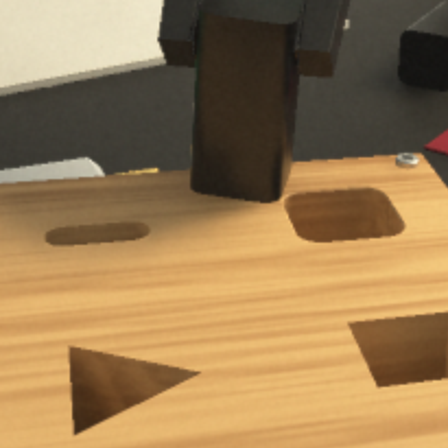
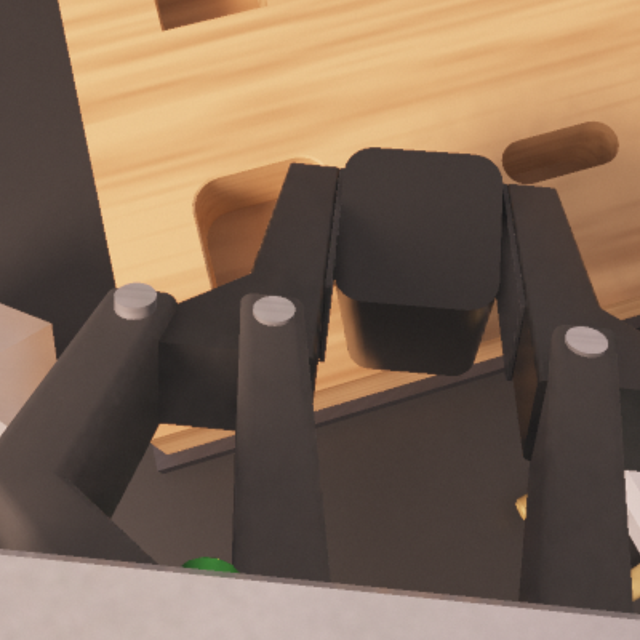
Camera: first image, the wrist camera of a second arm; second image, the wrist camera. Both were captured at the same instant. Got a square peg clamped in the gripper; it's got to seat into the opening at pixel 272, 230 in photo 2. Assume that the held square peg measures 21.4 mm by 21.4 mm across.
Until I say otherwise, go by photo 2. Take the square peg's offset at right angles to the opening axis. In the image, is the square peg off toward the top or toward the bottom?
Bottom

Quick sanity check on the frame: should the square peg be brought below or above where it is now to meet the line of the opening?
Above

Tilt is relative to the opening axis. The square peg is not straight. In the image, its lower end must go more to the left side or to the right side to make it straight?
left

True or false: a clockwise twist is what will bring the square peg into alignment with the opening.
False

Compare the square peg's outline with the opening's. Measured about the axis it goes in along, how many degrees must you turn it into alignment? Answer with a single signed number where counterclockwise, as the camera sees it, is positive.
+21.5 degrees

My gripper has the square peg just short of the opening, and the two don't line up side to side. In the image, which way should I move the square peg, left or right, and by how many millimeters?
Left, 24.3 mm

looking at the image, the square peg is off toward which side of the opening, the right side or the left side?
the right side

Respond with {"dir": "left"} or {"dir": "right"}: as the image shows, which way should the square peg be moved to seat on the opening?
{"dir": "left"}
